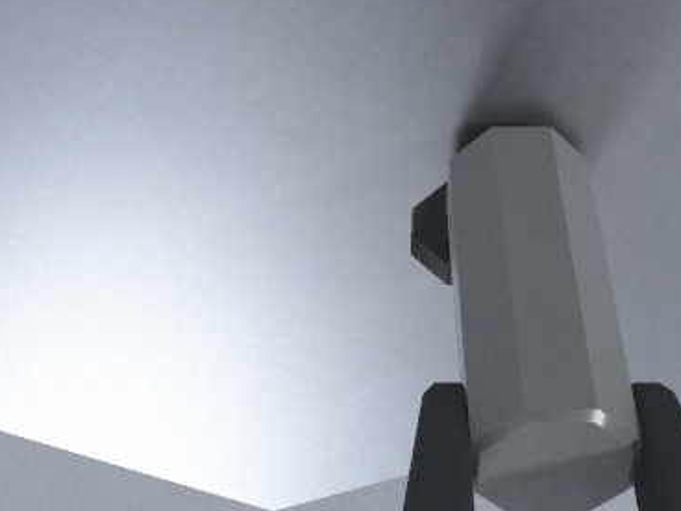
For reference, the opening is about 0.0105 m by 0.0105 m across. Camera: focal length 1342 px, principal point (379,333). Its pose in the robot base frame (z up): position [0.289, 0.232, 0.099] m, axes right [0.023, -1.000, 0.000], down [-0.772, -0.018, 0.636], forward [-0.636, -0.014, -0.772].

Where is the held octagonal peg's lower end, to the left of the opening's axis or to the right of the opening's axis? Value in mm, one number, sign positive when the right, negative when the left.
+3.3

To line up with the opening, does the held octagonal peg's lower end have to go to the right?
No

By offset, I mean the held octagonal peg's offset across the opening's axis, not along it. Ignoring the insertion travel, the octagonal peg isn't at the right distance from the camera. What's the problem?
It's too close to the camera.

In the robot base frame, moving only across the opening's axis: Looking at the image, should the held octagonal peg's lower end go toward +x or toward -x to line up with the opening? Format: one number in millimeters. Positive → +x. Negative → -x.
-5.6

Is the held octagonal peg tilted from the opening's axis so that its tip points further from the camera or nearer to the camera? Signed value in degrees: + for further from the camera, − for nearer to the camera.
-6

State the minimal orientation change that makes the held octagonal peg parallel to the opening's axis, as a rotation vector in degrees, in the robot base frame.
[-1, 6, 0]

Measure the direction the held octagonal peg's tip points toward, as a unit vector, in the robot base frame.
[0.10, 0.01, -1.00]

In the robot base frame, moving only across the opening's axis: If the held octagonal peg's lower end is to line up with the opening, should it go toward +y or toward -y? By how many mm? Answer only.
+y, 2.4 mm

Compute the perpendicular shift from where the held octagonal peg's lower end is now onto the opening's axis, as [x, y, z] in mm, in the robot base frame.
[-5.6, 2.4, 0.0]

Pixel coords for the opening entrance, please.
(478,232)

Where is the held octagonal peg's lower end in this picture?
(515,177)

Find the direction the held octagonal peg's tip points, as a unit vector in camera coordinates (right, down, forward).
[-0.01, -0.71, 0.71]

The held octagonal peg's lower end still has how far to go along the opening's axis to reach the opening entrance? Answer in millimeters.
0.6 mm

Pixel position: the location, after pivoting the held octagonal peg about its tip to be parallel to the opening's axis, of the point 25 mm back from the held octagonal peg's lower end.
(546,400)

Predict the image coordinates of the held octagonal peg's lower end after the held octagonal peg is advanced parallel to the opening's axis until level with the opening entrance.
(514,173)

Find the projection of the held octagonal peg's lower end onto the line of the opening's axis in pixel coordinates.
(478,237)
